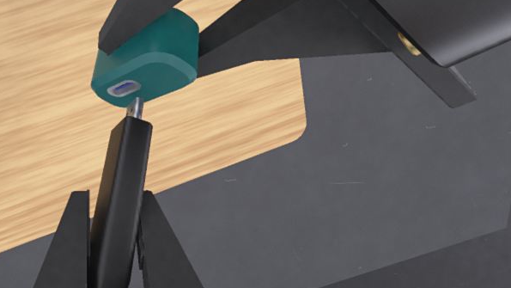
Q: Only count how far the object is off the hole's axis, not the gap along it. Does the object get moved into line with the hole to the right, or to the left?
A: left

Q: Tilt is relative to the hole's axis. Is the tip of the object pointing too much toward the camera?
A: Yes

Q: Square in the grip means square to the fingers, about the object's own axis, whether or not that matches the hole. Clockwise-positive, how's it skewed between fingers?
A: +16°

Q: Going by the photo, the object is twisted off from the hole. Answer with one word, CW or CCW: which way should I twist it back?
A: CW

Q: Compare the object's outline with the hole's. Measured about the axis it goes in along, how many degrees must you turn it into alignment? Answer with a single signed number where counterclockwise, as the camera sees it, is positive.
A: -21 degrees

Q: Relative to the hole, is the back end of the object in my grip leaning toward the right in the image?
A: No

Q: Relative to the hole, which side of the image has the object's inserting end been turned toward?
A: Right

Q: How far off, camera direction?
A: 2.8 mm too far from the camera.

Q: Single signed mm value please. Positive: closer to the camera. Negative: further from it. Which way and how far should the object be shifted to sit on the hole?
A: 2.8

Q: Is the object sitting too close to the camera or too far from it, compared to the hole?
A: Too far
